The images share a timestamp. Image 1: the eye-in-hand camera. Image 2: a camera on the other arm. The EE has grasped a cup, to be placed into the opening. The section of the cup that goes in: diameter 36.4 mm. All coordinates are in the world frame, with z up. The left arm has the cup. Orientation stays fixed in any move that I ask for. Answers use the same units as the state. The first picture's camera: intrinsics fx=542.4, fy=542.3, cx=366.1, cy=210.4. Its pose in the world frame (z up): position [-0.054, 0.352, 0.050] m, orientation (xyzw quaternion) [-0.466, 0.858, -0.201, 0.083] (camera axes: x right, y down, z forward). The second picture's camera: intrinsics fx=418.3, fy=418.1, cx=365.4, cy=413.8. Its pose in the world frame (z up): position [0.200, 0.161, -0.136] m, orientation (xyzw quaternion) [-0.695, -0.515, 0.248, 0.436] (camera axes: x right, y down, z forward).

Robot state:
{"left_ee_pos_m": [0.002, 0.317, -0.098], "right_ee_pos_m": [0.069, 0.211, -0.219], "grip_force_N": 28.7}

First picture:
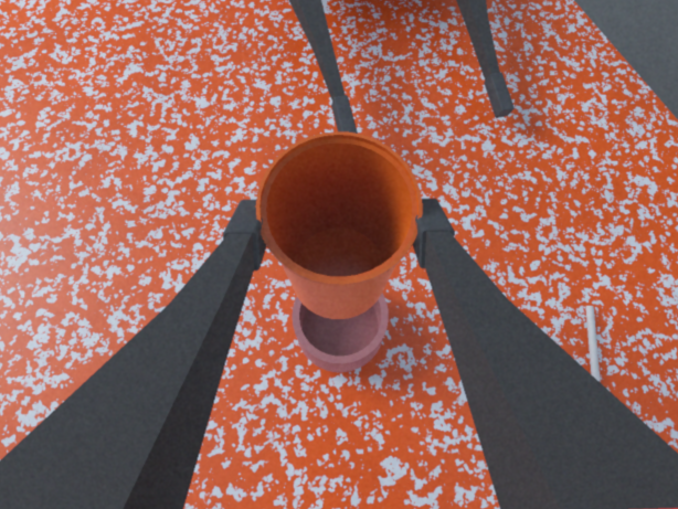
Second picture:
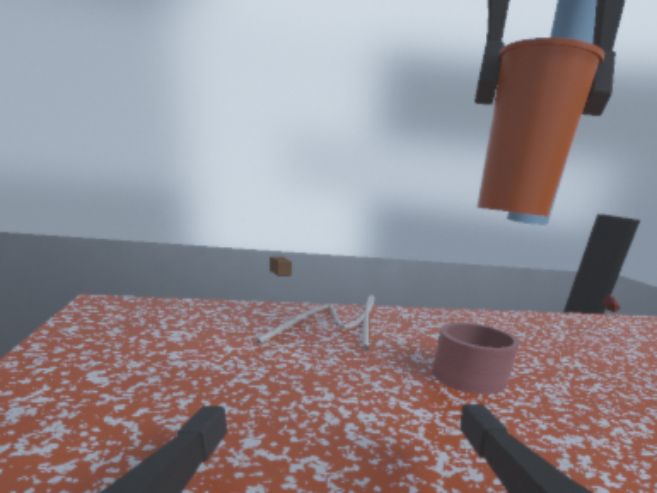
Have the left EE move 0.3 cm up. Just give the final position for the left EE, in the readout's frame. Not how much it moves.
[0.002, 0.317, -0.095]
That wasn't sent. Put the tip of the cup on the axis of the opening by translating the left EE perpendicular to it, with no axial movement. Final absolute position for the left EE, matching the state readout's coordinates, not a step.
[0.002, 0.316, -0.098]
